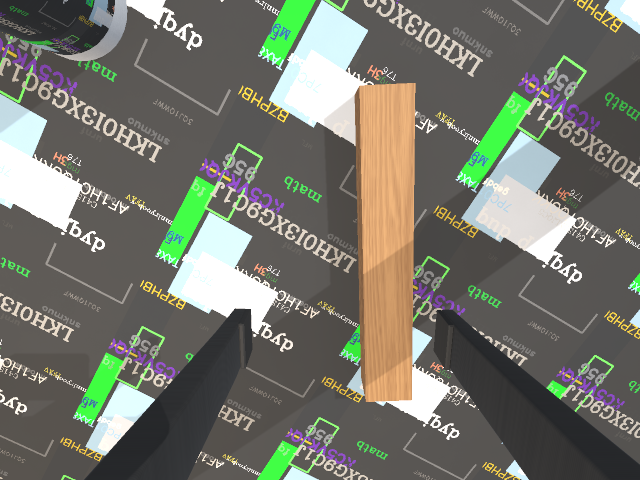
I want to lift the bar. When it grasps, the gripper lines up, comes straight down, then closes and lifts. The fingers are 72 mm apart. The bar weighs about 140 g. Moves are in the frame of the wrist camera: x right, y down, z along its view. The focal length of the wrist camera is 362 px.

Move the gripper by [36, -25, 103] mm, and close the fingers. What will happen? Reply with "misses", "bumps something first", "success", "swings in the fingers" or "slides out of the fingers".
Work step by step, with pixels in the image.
Open fingertips: [333, 254] and [439, 255]
Their height above the table: 28 mm
Way in: clear.
The fingers overlap it by 4 mm from their tips.
Width at the pads: 34 mm
Once gripped, the pads press on it head-on.
Weight: about 140 g
Center of mass: [384, 252], 1 mm horizontally from the middle of where it's gripped
The pads can hold that.
Answer: success

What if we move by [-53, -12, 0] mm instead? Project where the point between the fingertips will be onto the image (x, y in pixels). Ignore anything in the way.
[209, 300]

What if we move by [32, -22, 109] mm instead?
[379, 259]
